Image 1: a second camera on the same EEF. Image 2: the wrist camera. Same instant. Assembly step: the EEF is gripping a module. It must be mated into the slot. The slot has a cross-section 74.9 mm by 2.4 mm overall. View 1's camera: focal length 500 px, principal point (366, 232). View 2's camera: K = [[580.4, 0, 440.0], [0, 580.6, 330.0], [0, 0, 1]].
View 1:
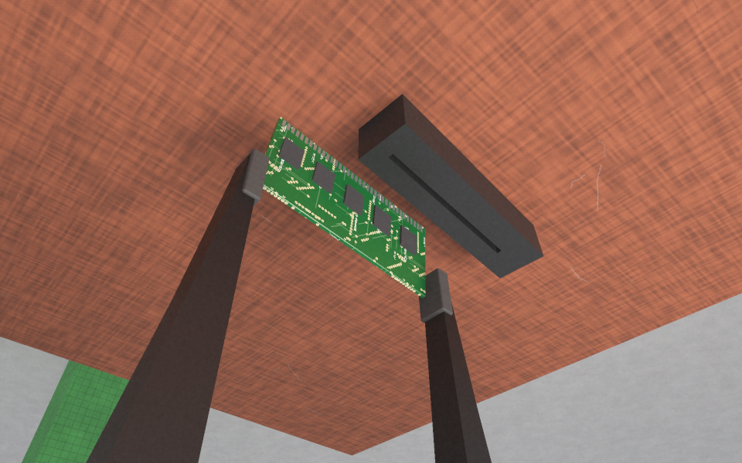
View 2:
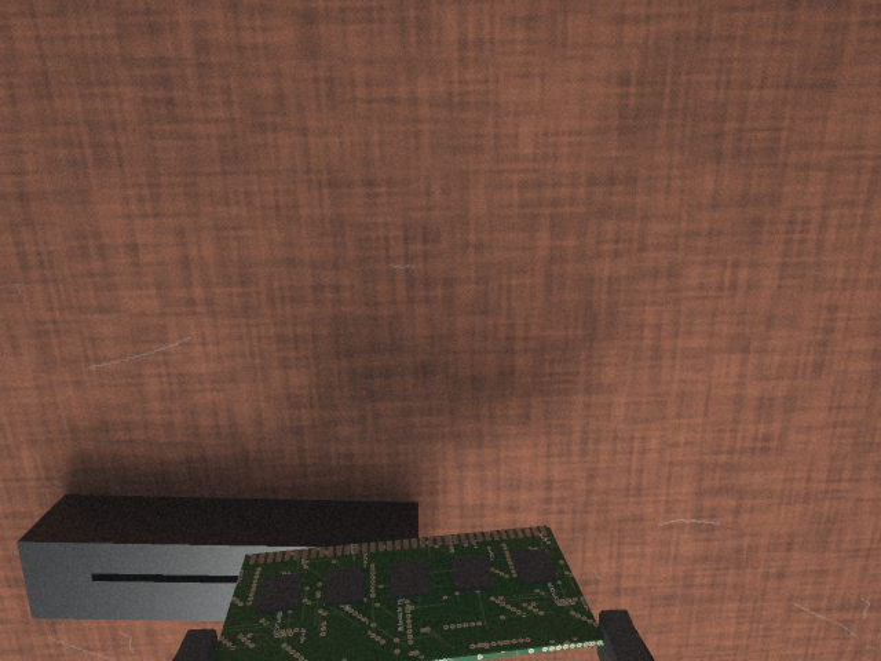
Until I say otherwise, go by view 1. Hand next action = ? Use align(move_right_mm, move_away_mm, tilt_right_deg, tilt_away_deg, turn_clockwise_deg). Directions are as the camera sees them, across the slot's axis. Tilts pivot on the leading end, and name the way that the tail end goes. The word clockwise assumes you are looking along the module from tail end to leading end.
align(35.8, 23.3, 4, 3, 4)
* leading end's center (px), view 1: (357, 177)
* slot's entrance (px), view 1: (450, 208)
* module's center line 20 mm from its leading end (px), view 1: (352, 212)
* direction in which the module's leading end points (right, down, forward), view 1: [0.08, -0.69, 0.72]
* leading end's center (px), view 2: (401, 541)
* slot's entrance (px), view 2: (242, 579)
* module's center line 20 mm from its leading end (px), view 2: (406, 600)
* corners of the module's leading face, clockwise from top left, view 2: (252, 553), (542, 525), (542, 530), (253, 558)
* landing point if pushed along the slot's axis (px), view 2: (401, 533)
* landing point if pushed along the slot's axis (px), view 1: (357, 172)
